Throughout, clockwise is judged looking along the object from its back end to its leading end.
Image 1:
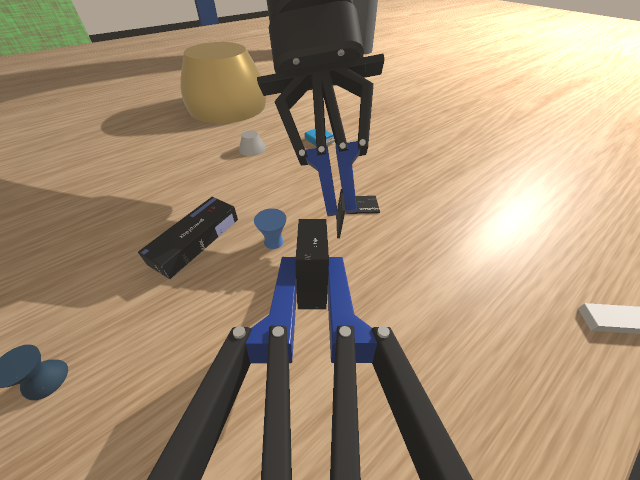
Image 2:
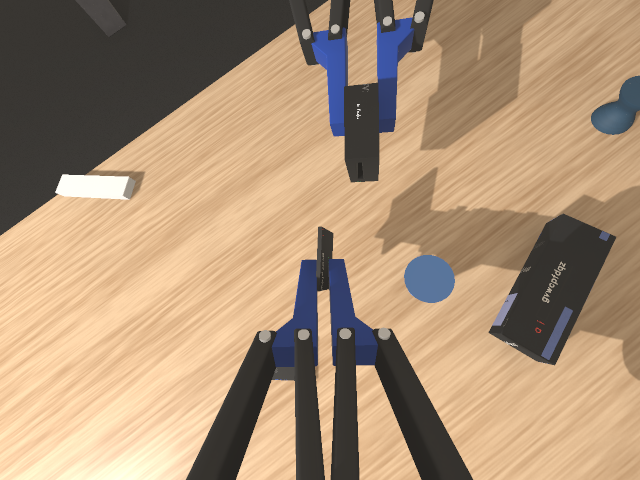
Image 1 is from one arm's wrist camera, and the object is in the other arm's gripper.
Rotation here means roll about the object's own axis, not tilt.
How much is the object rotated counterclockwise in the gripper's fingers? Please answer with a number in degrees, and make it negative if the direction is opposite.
16
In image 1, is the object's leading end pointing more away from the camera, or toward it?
Toward
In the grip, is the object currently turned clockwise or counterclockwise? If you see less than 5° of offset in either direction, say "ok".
Counterclockwise
